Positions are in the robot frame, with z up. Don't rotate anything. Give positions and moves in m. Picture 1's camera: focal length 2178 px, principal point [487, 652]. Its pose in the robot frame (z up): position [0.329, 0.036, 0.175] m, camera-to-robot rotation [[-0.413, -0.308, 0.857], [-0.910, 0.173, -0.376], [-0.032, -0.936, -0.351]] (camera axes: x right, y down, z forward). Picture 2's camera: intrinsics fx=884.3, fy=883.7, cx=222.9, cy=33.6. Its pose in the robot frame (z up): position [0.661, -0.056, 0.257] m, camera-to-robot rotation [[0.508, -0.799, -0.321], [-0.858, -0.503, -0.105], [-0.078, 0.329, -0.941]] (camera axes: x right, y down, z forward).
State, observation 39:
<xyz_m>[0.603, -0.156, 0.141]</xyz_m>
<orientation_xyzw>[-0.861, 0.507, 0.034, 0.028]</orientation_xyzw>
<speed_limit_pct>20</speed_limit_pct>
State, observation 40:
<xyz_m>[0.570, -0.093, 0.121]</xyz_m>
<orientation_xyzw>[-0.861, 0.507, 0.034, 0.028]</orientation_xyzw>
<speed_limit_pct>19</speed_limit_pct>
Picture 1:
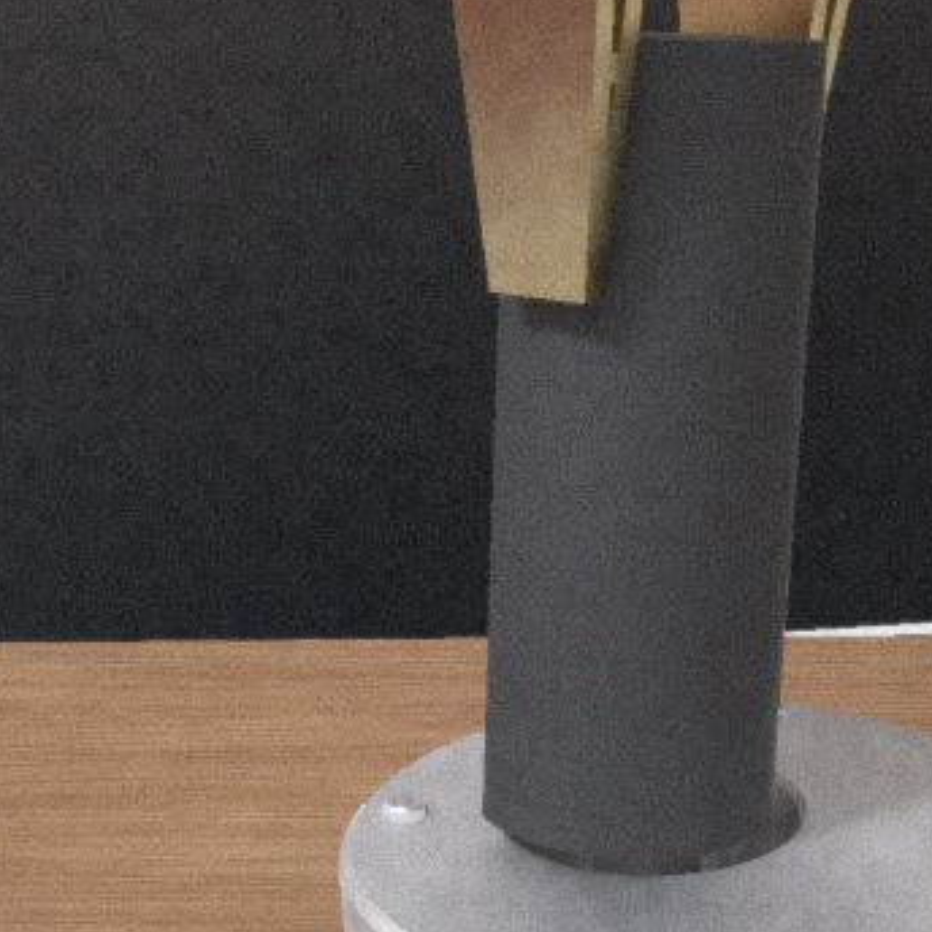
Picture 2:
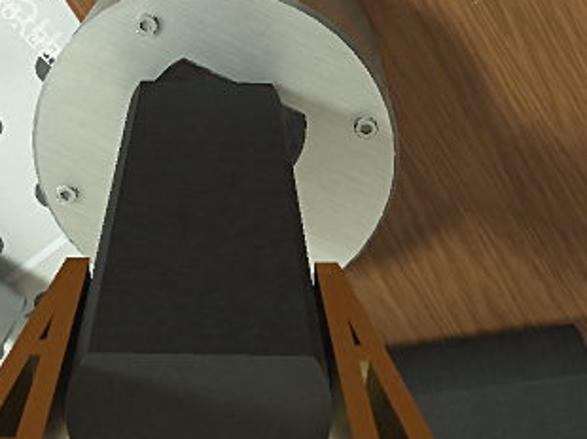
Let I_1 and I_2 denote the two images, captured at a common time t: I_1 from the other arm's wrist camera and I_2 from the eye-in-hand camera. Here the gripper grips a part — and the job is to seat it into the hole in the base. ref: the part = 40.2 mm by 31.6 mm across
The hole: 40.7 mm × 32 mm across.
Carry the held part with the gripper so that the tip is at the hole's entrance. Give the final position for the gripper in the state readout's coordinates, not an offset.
[0.571, -0.098, 0.119]
